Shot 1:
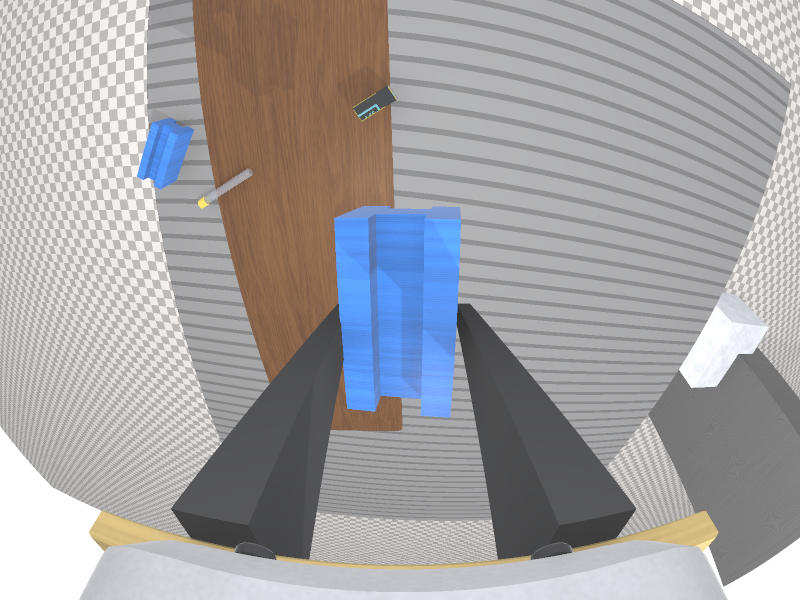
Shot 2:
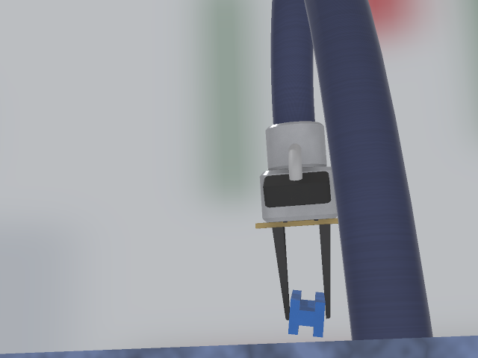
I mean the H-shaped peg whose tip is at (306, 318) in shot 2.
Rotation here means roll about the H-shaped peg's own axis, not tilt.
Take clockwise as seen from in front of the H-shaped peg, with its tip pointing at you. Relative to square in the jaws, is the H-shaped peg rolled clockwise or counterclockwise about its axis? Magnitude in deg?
Clockwise, 8.1°
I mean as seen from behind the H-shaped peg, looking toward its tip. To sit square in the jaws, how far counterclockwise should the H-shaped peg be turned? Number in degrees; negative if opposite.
-8.1
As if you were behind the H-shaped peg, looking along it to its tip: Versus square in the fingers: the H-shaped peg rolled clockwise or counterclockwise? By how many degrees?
Counterclockwise, 8.1°
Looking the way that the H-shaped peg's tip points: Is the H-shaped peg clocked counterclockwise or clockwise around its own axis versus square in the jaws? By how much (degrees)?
Counterclockwise, 8.1°
